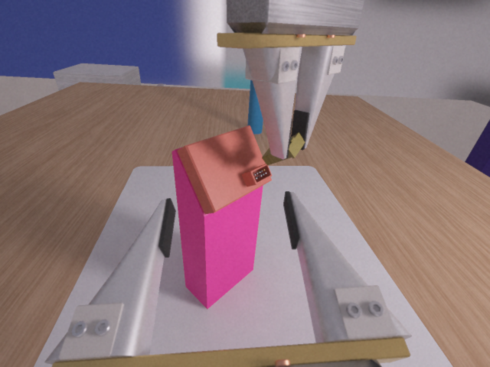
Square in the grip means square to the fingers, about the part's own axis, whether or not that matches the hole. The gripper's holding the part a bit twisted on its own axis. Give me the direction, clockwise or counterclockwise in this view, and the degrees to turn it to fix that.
Clockwise, 21°

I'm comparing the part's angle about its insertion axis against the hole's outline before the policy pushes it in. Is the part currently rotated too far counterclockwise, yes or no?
Yes.

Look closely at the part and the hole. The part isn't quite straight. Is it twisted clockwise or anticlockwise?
anticlockwise

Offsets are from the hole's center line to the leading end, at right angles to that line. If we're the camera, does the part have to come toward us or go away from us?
toward us

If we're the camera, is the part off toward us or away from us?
away from us

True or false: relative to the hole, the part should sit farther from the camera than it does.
False

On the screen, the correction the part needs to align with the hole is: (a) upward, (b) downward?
(b) downward

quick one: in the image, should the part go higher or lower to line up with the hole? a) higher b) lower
b

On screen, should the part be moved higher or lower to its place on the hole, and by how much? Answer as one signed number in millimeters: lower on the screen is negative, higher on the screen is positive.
-12.3 mm
